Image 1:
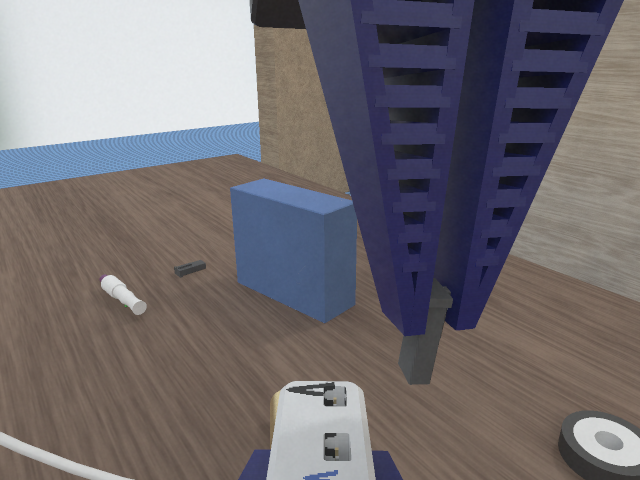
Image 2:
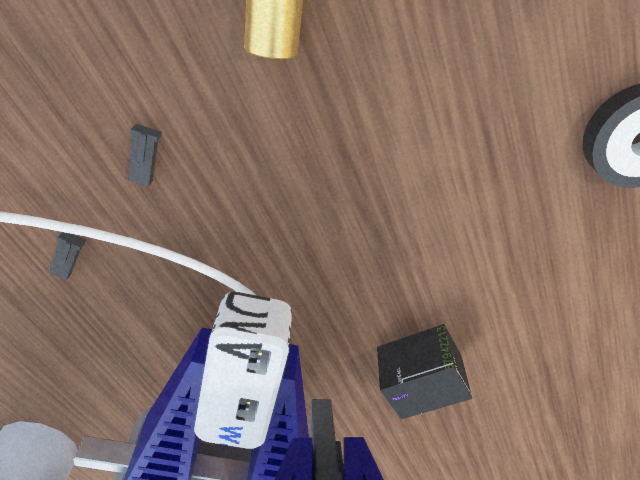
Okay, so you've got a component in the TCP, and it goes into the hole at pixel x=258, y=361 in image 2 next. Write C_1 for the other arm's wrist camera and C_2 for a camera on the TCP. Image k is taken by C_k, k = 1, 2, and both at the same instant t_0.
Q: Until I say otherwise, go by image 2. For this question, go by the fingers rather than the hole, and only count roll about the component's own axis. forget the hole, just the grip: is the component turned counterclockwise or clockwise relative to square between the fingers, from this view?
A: clockwise

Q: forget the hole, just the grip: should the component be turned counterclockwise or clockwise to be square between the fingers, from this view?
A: counterclockwise

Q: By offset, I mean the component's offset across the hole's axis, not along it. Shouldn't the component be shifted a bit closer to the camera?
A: Yes

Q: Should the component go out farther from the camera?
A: No

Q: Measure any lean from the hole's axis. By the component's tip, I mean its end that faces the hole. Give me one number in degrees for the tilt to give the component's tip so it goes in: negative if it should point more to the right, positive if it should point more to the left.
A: -5°

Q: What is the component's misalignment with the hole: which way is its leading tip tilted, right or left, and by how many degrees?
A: Left, 5 degrees

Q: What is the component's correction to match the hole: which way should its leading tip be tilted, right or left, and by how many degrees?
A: Right, 5 degrees

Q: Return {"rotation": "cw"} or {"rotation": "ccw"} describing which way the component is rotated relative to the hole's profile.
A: {"rotation": "ccw"}

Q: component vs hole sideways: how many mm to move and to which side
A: 16.5 mm, left

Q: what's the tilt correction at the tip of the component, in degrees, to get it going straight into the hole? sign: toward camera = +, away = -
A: -7°

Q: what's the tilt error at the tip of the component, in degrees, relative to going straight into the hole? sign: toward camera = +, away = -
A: +7°

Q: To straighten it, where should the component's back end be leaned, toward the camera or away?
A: It should be leaned toward the camera.
